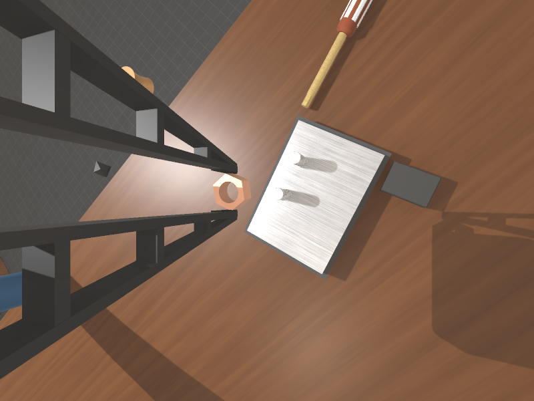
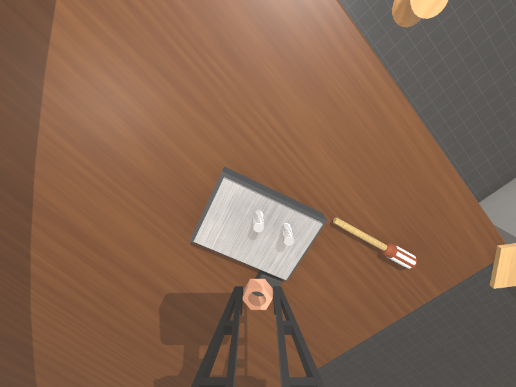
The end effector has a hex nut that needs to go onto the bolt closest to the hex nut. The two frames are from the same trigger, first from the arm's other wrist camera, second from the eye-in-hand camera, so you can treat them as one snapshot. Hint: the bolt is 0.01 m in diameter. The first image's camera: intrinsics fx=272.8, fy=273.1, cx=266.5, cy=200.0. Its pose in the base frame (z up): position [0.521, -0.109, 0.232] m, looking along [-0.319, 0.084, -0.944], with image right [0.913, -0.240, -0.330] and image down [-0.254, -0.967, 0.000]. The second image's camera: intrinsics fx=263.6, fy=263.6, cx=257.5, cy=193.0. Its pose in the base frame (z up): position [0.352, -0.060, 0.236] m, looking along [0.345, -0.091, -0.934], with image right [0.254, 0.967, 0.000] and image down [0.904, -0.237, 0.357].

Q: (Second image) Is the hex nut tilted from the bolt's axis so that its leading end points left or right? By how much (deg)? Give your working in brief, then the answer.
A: Leading end at [258, 289]
10 mm back along its center line: [256, 300]
If it were straight, that would be at [258, 301]
The difference has a component of 2.1 px left
At about 1.7 px/mm, that's 2.1 / 1.7 = 1.2 mm
Its tail end leans asin(1.2 / 10) = 7° that way, so its leading end points right
=> Right, 7°
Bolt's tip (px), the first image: [277, 194]
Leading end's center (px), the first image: [236, 190]
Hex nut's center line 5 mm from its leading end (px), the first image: [231, 191]
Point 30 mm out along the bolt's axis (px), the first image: [264, 193]
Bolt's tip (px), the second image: [258, 228]
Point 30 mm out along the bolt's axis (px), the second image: [258, 246]
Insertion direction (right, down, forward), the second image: [0.00, -0.36, 0.93]
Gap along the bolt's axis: 77.0 mm
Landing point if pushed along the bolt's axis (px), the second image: [258, 229]
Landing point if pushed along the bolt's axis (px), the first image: [279, 194]
